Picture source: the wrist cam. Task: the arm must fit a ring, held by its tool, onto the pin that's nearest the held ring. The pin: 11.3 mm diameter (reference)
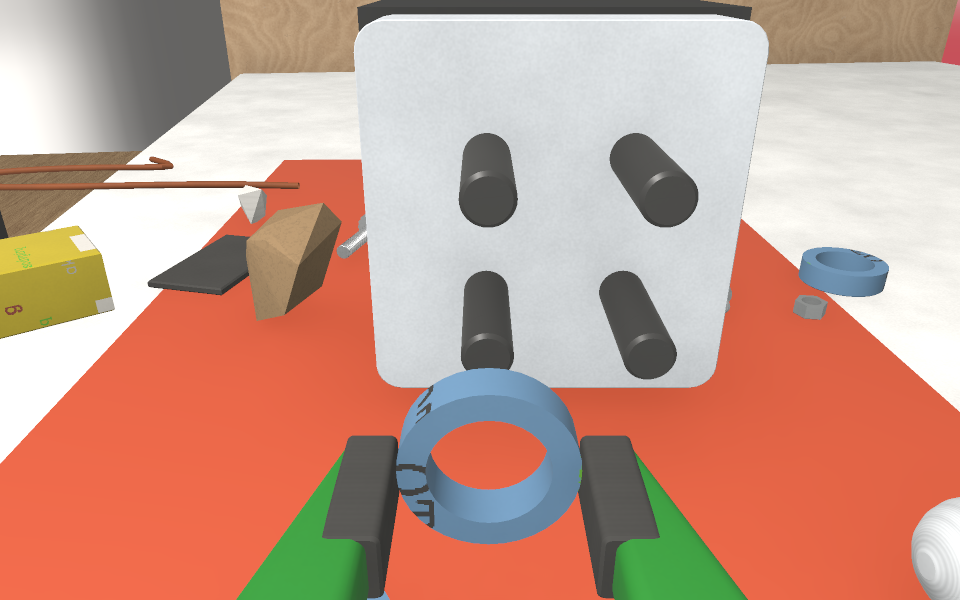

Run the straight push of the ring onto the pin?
Yes. It's lined up and straight, so guide it straight on.
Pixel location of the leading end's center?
(488, 442)
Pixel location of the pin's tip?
(487, 358)
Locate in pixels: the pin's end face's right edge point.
(510, 358)
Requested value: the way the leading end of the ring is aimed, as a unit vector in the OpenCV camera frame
[0.00, -0.43, 0.91]
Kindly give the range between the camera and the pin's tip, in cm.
14.8 cm
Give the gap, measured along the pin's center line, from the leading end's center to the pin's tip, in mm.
26.8
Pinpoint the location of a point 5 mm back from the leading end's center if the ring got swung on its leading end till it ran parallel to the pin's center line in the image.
(488, 460)
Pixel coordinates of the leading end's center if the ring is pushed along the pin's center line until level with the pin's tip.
(487, 365)
